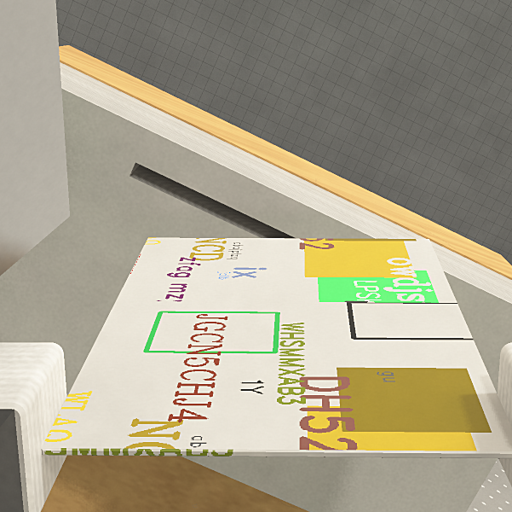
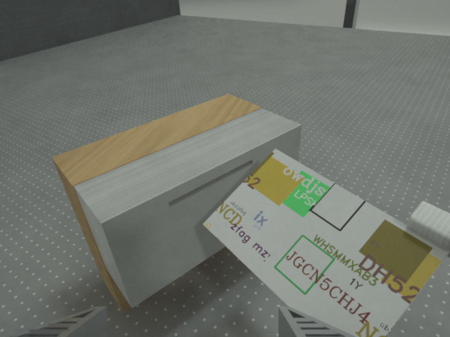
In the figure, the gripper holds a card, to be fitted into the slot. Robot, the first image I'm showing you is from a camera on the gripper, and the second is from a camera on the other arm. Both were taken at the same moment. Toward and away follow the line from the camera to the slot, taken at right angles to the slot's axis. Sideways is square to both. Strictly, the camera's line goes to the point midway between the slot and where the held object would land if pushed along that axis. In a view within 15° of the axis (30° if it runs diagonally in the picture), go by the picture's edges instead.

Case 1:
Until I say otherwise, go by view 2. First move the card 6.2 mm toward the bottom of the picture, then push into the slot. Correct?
No. Tilt the card's rear end 2° toward the top of the picture and 3° nearer to the camera, pivoting on its tip. Twist it 26° clockwise, as seen from its rear end. Then make that move, and push it straight in.
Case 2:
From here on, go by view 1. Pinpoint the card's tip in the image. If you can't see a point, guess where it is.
[288, 240]
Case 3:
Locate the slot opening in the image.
[257, 228]
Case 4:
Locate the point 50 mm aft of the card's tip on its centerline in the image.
[285, 335]
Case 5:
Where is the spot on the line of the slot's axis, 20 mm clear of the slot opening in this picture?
[255, 249]
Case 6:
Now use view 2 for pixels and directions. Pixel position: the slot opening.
[214, 181]
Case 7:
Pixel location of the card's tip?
[240, 185]
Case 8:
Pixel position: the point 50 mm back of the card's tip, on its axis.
[321, 245]
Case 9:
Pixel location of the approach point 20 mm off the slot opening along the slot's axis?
[238, 199]
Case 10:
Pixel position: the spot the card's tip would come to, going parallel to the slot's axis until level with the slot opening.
[221, 172]
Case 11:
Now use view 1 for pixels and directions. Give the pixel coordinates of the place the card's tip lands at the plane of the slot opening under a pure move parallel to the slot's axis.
[287, 224]
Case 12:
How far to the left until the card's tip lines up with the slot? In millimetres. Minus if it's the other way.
6.2
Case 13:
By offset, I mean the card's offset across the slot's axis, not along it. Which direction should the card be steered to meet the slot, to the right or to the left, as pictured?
It should be steered to the left.
